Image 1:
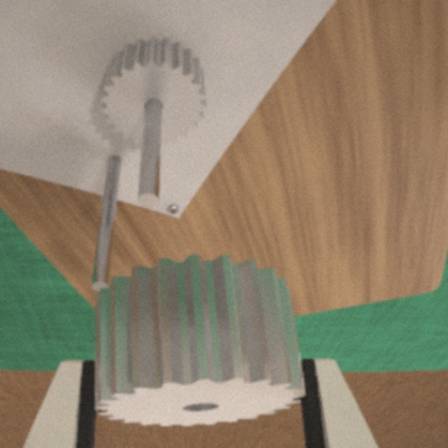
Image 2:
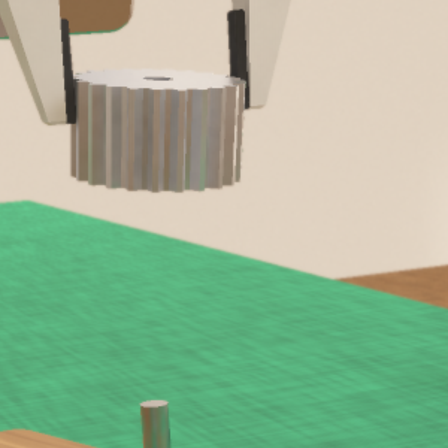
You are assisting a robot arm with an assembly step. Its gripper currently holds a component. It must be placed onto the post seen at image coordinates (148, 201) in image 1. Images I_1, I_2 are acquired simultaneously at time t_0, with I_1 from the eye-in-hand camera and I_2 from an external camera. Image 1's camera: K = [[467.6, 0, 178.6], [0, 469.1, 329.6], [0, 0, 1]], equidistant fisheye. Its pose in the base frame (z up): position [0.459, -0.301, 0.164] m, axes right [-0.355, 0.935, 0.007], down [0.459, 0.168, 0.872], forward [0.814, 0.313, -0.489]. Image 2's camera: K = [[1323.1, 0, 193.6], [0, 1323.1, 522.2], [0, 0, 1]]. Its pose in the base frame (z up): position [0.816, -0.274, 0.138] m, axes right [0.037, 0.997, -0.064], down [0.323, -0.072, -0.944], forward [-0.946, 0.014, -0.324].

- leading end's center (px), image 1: (193, 303)
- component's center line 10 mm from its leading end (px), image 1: (197, 354)
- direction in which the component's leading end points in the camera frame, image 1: [-0.05, -0.93, 0.37]
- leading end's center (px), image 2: (155, 175)
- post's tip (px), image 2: (153, 403)
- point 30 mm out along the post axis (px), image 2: (143, 258)
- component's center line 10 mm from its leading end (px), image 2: (156, 127)
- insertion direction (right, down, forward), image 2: [0.06, 0.94, 0.32]
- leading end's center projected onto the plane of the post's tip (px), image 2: (170, 381)
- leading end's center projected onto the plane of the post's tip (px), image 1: (188, 151)
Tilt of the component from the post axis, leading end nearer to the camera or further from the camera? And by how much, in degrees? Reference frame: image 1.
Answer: 7.6° nearer
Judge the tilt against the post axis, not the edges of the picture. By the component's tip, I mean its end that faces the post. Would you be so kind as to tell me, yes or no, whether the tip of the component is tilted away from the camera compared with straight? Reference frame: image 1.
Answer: No
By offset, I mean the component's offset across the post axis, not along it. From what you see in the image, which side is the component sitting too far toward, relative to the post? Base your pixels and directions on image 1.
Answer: The right
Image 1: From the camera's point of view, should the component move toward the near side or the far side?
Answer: Toward the far side.
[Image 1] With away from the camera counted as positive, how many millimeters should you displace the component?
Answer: 18 mm
